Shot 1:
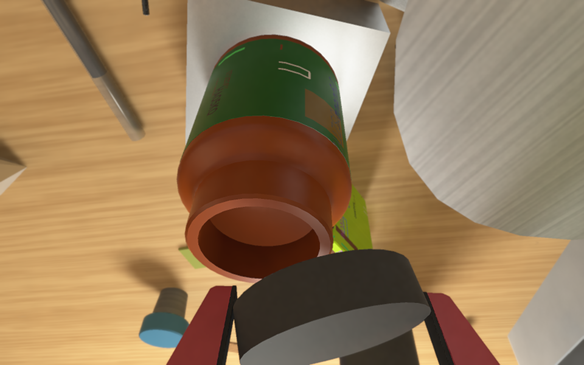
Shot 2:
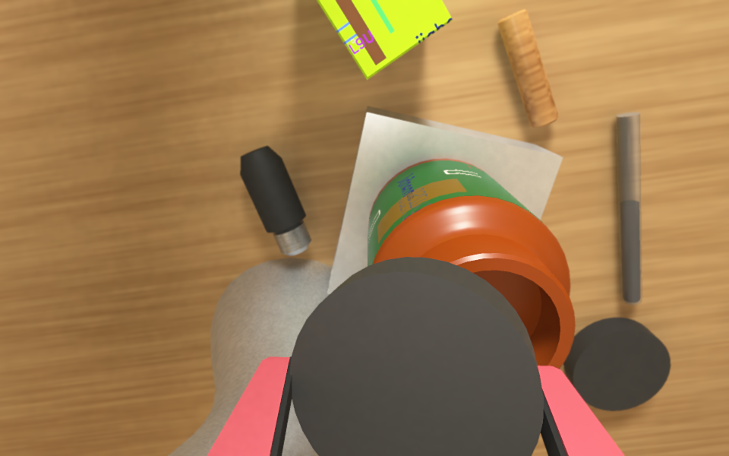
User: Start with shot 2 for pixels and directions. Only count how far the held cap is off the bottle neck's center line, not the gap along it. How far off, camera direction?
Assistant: 6.7 mm too close to the camera.
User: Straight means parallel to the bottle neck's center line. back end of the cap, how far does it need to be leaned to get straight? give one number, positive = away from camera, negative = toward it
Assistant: +13°
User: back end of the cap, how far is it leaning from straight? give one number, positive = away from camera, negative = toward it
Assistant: -13°
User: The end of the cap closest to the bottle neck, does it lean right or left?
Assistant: It leans right.
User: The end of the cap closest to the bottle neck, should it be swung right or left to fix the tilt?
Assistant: It should be swung left.
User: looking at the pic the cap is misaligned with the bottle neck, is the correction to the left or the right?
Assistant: to the right
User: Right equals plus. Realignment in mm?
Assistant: 16.7 mm
